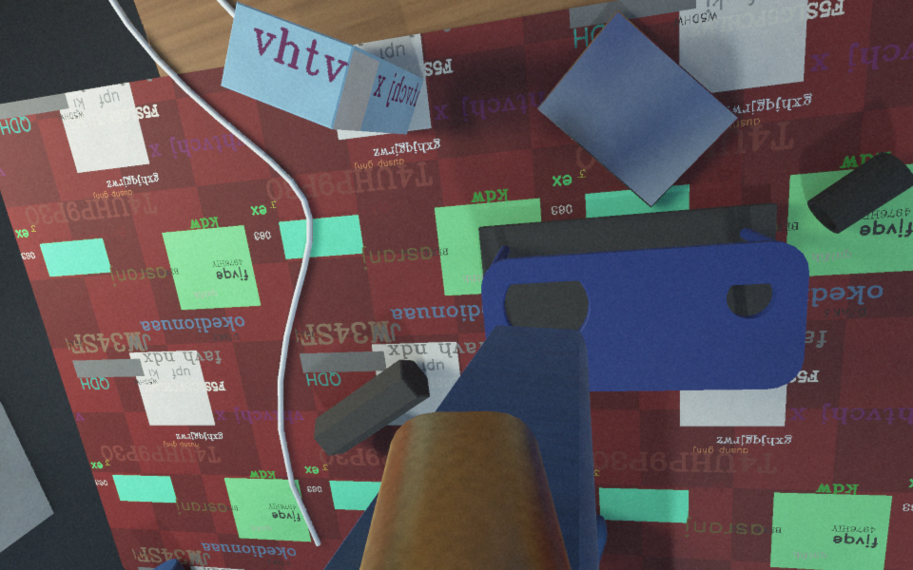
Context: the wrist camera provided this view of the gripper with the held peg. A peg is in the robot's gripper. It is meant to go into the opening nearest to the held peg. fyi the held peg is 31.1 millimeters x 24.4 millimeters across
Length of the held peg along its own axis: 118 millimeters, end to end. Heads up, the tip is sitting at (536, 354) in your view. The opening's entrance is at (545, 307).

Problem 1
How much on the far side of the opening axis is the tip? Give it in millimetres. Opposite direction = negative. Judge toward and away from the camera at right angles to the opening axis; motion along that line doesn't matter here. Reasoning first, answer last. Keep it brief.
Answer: Tip at (536, 354), opening at (545, 307)
Gap along the axis ≈ 45.7 mm
Pushed straight in, it lands at (541, 309)
Its miss has a component of 2.8 px to the far side
Scale that way ≈ 2.39 px/mm
Offset = 2.8 / 2.39 = 1.2 mm
Answer: 1.2

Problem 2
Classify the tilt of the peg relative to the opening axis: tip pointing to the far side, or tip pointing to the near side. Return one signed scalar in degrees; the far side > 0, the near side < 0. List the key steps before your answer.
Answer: If it were straight, the peg would be seen about 23° from end-on
It's seen about 17° from end-on
Its rear end leans 23 - 17 = 6° to the near side, so its tip points to the far side
Answer: 6

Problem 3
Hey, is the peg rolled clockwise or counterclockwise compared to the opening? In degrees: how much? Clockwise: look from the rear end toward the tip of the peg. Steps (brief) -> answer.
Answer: Across its tip, its midline runs from (491, 351) to (583, 357)
Matched to the opening, that would run from (491, 354) to (583, 353)
So it's rolled about 5° clockwise
Answer: 5° clockwise

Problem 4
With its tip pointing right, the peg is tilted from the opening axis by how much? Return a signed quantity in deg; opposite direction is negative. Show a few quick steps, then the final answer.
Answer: Tip at (536, 354)
30 mm back along its center line: (526, 386)
If it were straight, that would be at (531, 399)
The difference has a component of 5.8 px left
At about 3.94 px/mm, that's 5.8 / 3.94 = 1.5 mm
Its rear end leans asin(1.5 / 30) = 3° that way, so its tip points right
Answer: 3

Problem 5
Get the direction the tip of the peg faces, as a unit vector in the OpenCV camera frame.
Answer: [0.23, -0.15, 0.96]
